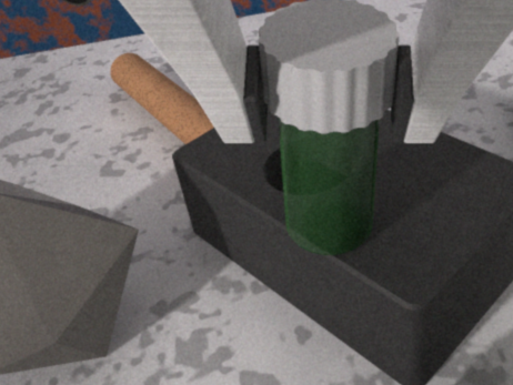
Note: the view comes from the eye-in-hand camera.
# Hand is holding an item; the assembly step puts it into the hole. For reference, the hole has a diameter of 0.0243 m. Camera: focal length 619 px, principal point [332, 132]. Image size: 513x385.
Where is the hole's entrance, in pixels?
[307, 165]
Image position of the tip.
[329, 223]
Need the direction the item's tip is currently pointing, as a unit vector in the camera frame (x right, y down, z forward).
[0.00, 0.76, 0.65]
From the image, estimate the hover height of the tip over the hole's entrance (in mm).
1.2 mm
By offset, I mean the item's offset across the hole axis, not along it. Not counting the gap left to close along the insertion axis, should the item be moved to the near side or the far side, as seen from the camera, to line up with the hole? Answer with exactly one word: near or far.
far
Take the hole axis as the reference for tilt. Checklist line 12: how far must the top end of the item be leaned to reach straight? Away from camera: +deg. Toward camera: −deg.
5.1°
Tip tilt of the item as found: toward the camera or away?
As found, the tip is tilted 5.1° away from the camera.
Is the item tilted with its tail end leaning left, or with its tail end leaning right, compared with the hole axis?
Right
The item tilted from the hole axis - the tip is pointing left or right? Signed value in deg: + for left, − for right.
4.0
